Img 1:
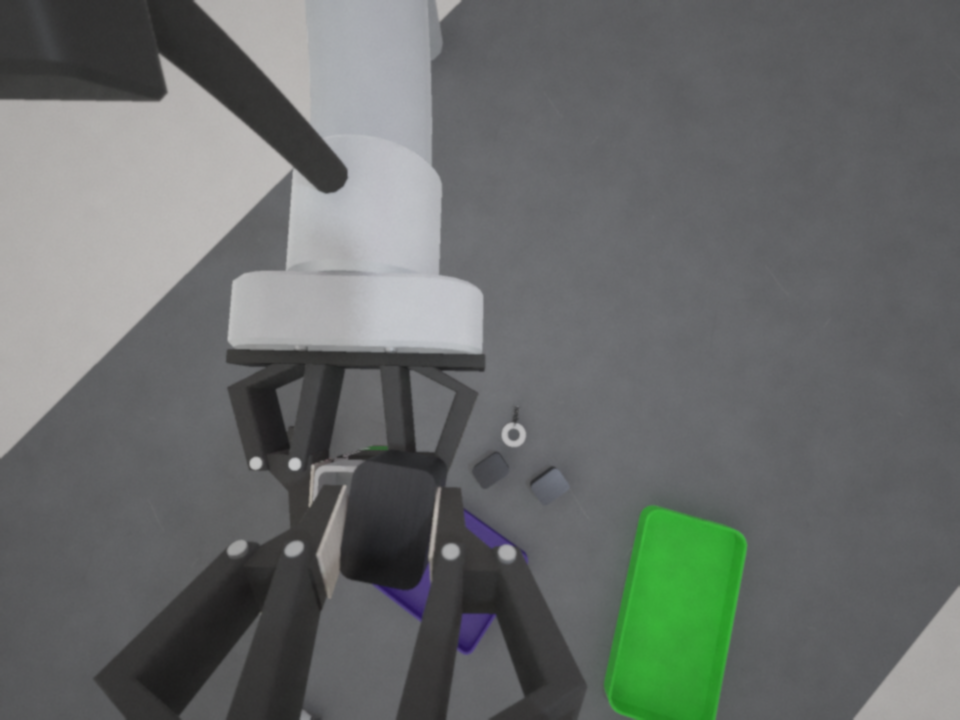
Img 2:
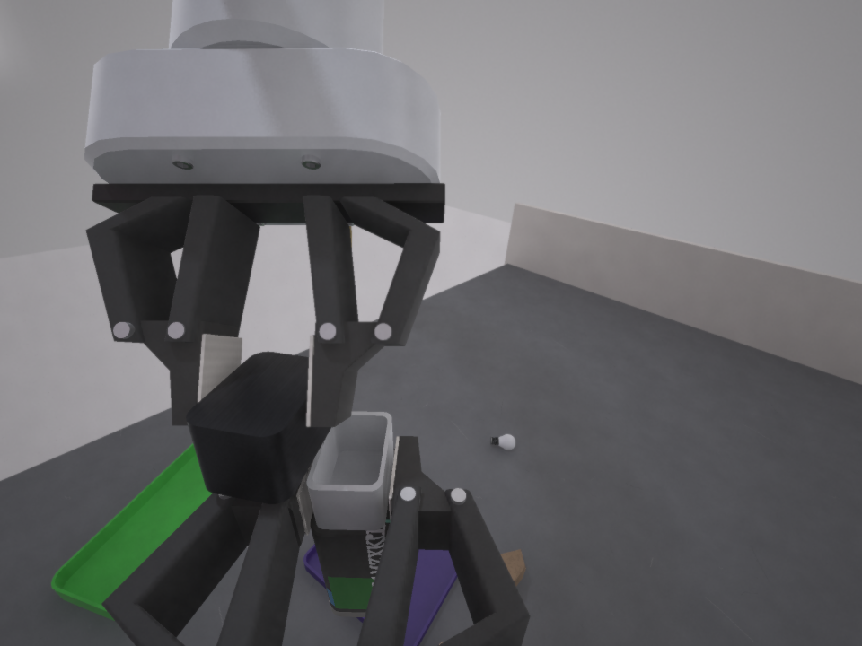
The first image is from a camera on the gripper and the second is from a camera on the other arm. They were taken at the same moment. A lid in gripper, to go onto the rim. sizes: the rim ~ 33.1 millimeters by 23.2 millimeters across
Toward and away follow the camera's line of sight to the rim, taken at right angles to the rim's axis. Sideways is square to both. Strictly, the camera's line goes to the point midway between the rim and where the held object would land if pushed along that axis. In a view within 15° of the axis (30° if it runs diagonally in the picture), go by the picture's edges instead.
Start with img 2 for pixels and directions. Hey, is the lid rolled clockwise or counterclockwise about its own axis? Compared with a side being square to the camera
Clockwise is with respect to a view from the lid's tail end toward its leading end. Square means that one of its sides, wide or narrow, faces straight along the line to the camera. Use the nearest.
clockwise
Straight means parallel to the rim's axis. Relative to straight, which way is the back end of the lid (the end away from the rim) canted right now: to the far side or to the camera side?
Far side
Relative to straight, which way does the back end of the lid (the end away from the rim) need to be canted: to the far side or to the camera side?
Camera side
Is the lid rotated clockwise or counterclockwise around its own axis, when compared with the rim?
clockwise
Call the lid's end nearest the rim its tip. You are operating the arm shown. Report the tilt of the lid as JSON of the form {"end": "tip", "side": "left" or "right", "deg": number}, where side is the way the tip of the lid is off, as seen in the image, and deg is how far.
{"end": "tip", "side": "left", "deg": 5}
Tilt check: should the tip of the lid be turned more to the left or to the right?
right
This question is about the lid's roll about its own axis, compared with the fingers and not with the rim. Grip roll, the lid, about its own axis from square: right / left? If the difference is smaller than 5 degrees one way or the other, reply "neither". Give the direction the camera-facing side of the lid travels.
left
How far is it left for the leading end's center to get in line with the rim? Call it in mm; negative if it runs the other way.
-23.8
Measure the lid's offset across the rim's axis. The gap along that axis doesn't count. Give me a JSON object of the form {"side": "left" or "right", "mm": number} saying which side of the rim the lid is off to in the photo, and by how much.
{"side": "left", "mm": 23.8}
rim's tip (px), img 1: [343, 511]
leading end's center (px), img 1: [406, 502]
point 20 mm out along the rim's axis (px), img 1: [322, 525]
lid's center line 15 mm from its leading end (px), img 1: [395, 514]
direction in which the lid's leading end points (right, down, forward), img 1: [0.07, 0.07, 1.00]
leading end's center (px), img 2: [275, 450]
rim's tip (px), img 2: [353, 446]
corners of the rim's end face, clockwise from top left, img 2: [331, 410], [392, 412], [381, 491], [303, 489]
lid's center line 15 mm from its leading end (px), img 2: [269, 414]
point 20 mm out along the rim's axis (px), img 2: [347, 401]
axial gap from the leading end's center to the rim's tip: 2.2 mm
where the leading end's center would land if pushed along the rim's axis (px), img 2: [276, 455]
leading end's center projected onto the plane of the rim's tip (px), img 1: [407, 501]
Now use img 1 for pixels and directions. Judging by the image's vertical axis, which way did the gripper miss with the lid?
Up
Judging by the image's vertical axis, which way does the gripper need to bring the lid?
Down
